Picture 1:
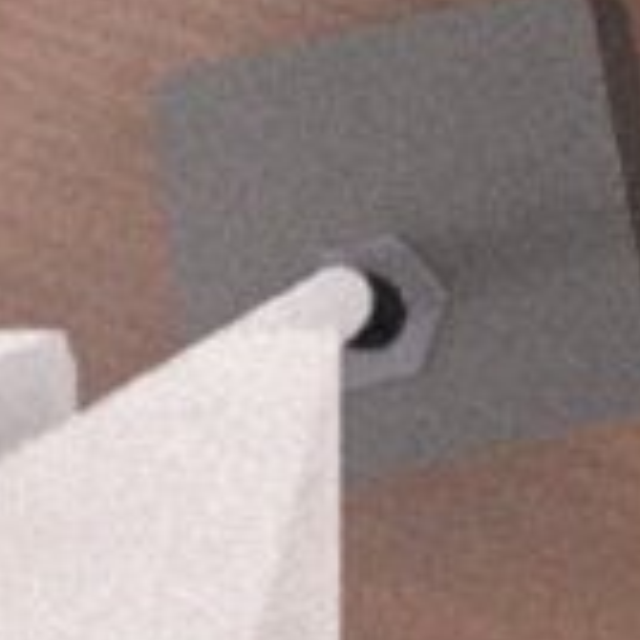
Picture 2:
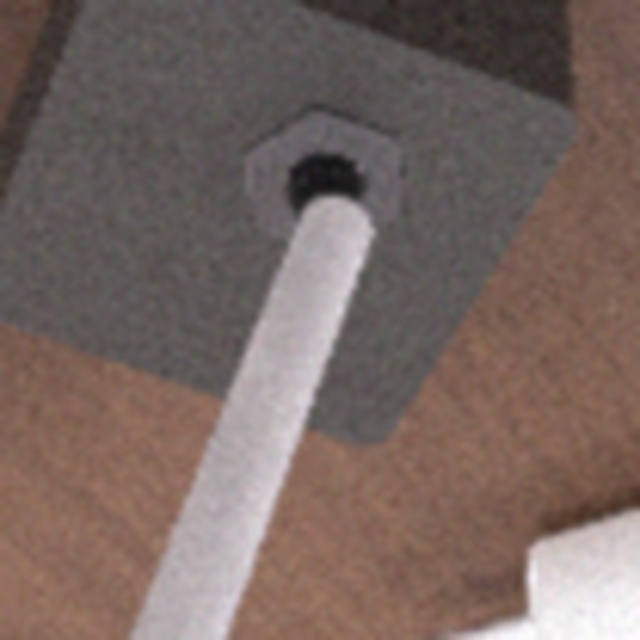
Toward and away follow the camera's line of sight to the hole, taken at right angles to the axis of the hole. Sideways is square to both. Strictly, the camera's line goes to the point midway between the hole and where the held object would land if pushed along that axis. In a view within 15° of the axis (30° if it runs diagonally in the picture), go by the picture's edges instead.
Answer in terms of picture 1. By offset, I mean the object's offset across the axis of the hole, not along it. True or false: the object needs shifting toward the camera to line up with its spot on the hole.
True
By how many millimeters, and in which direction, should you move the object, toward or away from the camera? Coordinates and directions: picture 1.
1.5 mm toward the camera
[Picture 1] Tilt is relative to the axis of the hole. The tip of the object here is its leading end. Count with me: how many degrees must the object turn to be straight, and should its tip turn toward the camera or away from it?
11.2 degrees, toward the camera.
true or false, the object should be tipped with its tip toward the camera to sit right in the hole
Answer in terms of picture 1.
true
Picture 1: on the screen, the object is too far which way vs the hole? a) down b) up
b
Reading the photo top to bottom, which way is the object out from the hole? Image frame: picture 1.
Toward the top
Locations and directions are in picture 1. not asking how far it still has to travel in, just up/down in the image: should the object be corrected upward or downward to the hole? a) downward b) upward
a
